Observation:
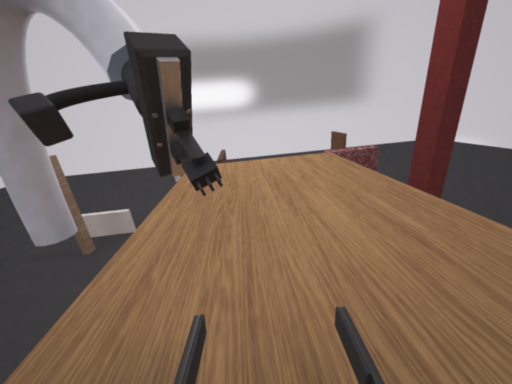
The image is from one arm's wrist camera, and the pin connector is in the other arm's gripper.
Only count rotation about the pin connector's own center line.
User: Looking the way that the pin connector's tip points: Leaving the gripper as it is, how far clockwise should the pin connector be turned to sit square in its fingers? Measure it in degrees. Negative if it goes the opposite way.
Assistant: -19
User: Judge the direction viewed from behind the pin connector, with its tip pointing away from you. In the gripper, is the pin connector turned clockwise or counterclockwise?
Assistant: clockwise
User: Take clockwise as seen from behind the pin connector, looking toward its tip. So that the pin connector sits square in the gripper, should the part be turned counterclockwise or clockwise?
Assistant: counterclockwise
